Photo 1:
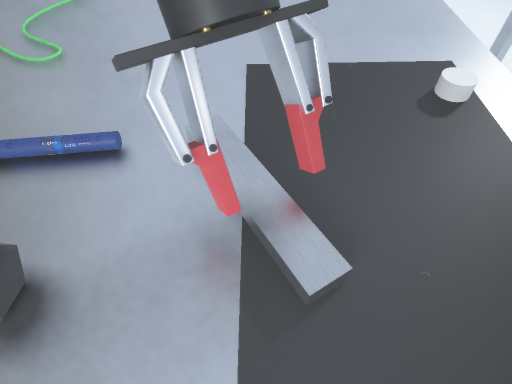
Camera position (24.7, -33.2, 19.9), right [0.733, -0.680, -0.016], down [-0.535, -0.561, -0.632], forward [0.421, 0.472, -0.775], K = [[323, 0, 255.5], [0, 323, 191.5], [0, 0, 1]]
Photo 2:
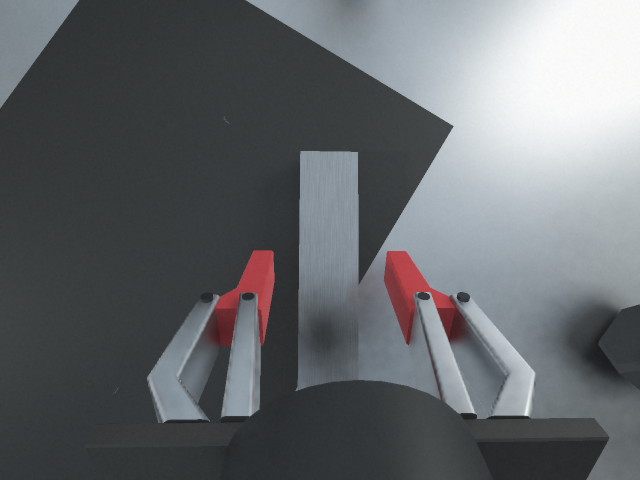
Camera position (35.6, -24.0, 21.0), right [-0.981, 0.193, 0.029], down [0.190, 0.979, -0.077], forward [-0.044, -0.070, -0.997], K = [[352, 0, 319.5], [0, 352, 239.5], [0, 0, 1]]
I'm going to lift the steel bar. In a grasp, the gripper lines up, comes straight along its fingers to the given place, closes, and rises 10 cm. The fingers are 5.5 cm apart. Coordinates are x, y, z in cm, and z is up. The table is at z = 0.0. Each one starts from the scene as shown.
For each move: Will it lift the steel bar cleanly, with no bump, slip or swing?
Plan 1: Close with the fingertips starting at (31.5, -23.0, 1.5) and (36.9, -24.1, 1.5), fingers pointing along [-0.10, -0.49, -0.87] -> Yes
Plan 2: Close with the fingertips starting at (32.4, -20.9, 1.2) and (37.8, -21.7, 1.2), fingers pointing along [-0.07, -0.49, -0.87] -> Yes
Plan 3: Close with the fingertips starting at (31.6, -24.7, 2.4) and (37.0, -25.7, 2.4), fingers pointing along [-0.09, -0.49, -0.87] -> No
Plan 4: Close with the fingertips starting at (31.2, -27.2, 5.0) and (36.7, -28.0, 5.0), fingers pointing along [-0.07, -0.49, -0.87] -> No
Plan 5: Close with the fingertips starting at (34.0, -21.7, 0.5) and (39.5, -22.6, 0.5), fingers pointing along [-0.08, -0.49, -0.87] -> No
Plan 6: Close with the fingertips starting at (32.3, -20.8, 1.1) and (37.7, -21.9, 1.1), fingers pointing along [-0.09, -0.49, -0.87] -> Yes
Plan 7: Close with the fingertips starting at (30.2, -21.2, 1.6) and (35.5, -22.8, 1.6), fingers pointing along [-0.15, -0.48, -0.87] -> No
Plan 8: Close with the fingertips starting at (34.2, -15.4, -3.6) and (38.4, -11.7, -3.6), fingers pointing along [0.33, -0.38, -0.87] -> No
